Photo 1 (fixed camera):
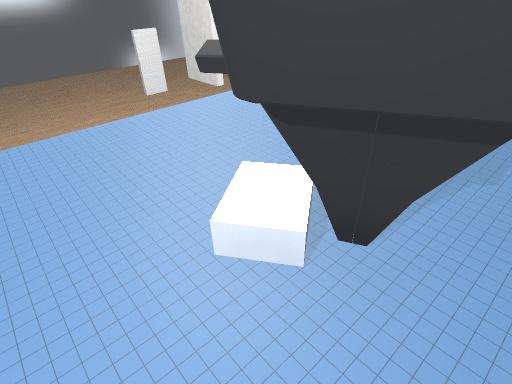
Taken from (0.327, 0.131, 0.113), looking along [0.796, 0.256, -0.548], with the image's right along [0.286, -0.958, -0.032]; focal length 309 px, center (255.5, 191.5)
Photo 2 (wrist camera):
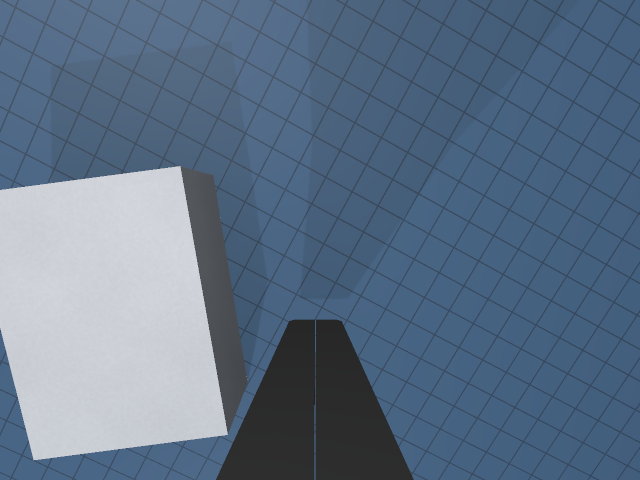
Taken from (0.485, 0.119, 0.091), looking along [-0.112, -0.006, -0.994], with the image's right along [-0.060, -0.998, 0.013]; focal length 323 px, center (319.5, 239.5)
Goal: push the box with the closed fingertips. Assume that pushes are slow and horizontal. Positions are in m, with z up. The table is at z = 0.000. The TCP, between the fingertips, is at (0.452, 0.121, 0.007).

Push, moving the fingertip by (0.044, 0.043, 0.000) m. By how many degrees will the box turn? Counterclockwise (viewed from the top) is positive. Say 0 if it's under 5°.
31
